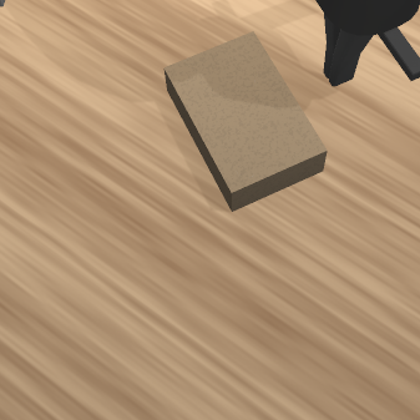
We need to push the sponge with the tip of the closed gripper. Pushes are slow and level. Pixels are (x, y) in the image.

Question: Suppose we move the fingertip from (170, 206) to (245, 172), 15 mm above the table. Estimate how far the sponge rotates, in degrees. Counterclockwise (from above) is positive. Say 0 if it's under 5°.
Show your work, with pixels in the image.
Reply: In the image, it goes mostly right.
The center of mass is at (243, 119).
The push's line passes below the center of mass.
Pushing right, below the center of mass, turns it counterclockwise.
Answer: 17
